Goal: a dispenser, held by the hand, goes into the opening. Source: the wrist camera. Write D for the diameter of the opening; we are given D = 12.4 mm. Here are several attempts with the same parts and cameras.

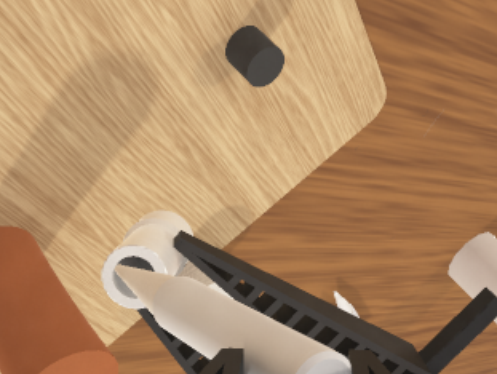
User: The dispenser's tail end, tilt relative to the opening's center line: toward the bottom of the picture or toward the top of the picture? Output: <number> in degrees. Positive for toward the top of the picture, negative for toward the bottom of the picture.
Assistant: -1.6

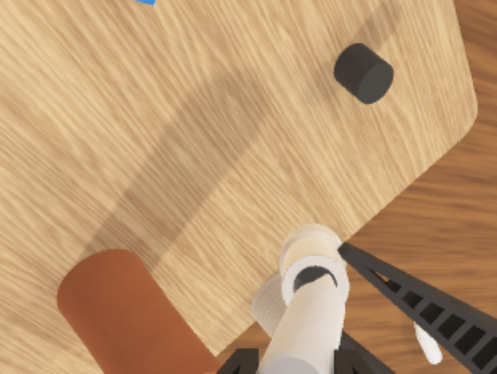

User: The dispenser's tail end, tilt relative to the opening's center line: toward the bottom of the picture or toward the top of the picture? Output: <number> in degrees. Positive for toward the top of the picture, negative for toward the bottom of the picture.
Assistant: -0.2

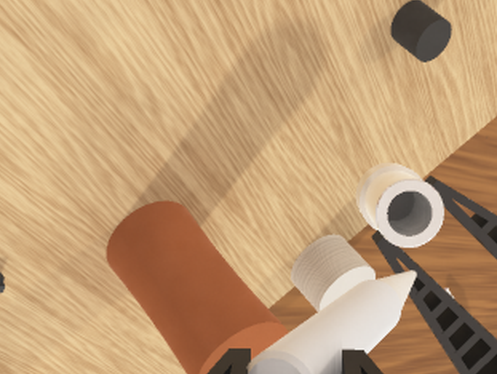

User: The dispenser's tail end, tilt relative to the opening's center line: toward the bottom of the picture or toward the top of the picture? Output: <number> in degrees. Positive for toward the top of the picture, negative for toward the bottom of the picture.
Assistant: -1.5

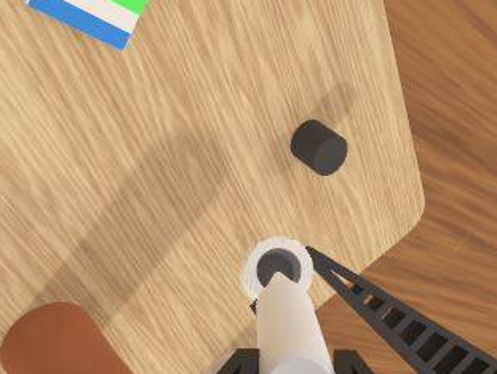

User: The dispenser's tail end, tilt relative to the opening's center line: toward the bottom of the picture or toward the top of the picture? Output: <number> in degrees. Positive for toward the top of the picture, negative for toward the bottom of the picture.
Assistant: -11.9
